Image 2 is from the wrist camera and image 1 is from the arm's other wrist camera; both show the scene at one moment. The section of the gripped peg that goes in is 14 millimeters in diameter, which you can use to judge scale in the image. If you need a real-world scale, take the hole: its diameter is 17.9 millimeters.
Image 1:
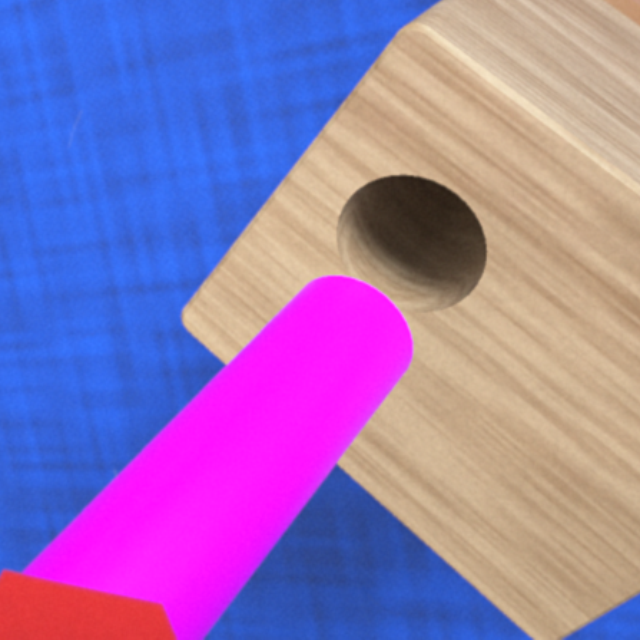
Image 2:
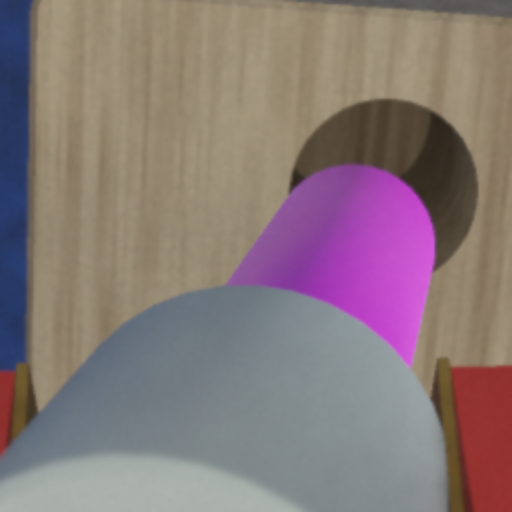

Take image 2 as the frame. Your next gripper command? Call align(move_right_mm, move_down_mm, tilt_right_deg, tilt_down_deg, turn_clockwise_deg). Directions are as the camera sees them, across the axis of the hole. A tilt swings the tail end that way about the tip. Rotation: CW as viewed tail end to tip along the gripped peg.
align(3.9, -0.8, 9, 3, 0)
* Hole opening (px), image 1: [408, 245]
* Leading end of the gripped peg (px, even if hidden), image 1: [354, 328]
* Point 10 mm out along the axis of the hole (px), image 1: [383, 278]
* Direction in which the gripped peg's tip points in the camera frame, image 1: [0.62, -0.43, 0.65]
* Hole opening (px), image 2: [383, 195]
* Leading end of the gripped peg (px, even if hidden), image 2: [353, 246]
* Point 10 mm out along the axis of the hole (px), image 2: [393, 220]
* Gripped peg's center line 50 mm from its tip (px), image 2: [275, 421]
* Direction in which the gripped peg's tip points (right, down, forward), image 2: [0.13, -0.38, 0.92]
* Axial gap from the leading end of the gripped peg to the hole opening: 15.7 mm
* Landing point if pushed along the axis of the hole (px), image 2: [341, 204]
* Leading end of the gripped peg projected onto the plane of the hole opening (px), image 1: [396, 271]
